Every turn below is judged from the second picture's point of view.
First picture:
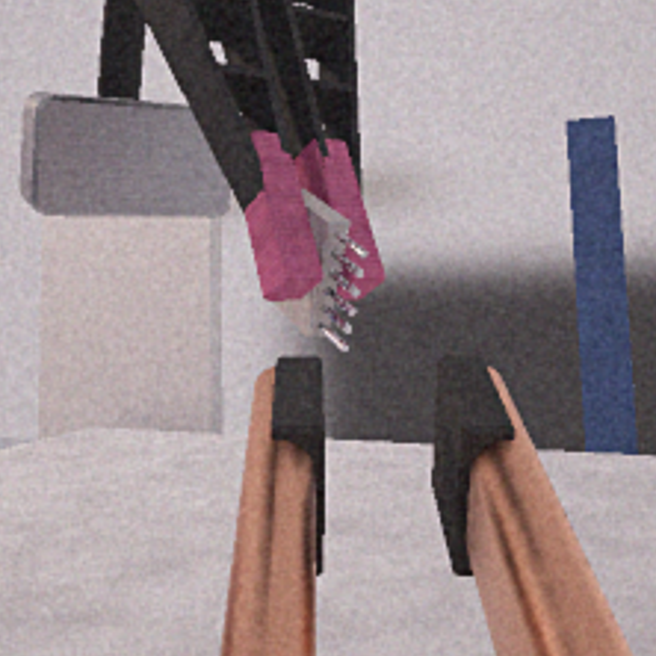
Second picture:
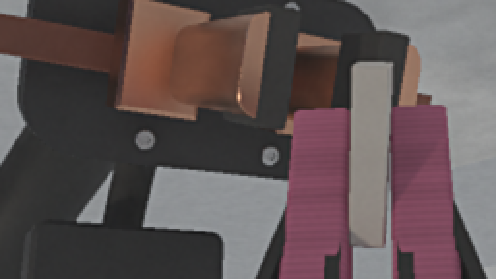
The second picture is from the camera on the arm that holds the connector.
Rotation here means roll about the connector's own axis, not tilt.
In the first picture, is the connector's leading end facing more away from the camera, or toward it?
Toward
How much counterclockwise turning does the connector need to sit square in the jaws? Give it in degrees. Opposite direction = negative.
5
